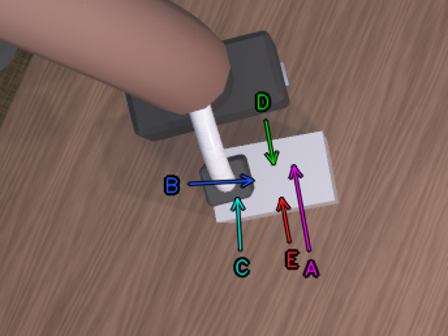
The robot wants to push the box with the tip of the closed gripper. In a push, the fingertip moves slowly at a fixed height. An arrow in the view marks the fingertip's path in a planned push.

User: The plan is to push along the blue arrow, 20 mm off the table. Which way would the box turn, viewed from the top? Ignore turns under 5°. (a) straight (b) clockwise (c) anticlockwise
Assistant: a
